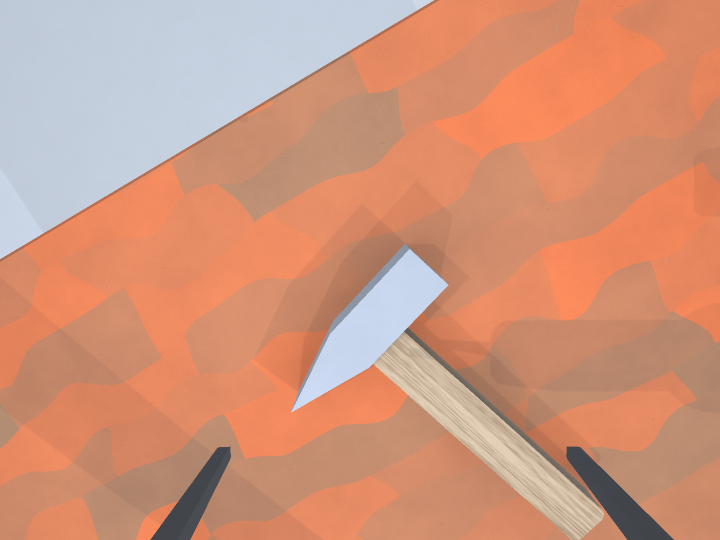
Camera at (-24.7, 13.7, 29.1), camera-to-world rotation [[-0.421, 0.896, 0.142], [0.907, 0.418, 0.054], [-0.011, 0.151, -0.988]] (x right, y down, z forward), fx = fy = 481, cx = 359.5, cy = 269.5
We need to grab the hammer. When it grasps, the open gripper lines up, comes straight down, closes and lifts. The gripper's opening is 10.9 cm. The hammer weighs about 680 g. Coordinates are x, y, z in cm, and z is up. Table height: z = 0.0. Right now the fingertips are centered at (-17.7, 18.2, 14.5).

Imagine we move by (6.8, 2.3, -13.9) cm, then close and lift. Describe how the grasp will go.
The fingers miss it, and close on air.

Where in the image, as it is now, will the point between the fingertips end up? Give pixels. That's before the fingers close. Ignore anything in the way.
(369, 441)

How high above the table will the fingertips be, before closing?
0.6 cm
